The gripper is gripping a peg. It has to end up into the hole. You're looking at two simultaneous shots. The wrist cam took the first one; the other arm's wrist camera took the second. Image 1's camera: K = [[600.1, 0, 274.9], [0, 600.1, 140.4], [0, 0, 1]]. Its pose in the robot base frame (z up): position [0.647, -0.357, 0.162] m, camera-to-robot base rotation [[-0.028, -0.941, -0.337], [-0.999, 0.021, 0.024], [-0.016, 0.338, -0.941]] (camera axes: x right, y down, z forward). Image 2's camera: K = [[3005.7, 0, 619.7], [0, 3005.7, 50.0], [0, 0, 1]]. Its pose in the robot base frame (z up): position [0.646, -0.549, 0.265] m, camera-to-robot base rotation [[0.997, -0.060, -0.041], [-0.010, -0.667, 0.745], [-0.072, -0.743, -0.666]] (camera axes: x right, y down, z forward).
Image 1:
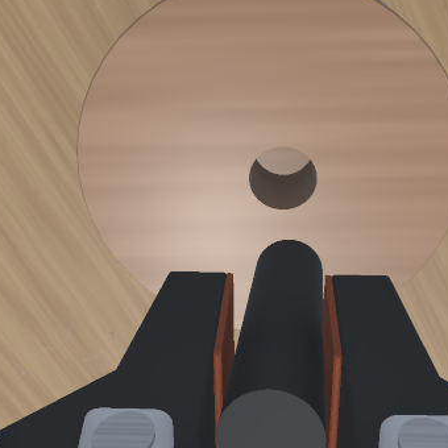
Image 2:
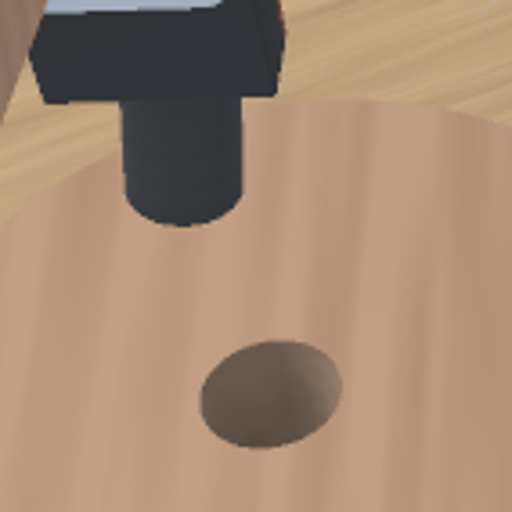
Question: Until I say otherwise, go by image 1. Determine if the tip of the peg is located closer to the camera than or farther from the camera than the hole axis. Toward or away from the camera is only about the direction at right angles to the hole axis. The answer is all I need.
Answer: Farther
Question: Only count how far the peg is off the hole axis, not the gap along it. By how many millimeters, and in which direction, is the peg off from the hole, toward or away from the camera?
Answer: 3.3 mm away from the camera
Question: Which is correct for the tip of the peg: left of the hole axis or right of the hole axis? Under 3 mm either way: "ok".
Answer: ok
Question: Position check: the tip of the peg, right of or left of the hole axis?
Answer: Right
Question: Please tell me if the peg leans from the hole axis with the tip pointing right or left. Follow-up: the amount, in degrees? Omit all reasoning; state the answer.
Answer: Right, 3 degrees
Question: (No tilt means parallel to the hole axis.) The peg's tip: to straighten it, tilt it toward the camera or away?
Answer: Toward, by 8°.
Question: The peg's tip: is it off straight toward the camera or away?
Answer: Away, by 8°.
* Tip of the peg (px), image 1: (289, 270)
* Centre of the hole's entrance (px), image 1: (283, 178)
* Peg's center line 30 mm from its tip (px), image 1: (276, 386)
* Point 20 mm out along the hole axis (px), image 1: (282, 225)
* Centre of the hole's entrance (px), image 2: (270, 393)
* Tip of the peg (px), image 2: (184, 186)
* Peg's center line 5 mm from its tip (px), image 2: (182, 144)
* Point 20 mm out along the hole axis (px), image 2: (238, 248)
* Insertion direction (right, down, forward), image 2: [0.07, 0.74, 0.67]
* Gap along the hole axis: 29.2 mm
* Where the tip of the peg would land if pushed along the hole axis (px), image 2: (235, 403)
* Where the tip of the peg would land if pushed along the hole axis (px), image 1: (288, 193)
